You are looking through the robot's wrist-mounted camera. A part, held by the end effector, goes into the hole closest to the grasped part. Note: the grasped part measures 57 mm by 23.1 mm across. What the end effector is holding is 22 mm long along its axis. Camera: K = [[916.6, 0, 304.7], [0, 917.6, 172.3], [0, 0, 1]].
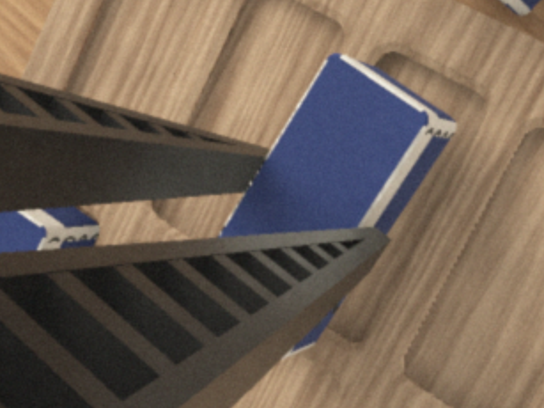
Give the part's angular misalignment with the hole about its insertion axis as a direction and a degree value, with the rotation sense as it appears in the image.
clockwise 6 deg
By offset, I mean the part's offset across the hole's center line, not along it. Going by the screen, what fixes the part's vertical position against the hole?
Bring it higher
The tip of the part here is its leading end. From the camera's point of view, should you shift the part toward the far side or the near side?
The near side
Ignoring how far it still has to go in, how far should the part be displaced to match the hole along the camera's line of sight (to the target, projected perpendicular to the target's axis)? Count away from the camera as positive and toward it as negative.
-3.4 mm
